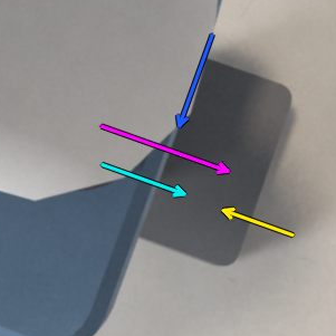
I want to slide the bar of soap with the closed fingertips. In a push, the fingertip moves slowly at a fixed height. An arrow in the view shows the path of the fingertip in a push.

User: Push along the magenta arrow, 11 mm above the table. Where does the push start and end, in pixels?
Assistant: From [101, 126] to [227, 171]

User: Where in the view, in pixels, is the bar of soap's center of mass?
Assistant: [203, 161]

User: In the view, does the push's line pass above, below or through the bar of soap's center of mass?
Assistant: Through it

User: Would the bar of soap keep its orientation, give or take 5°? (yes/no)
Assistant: yes
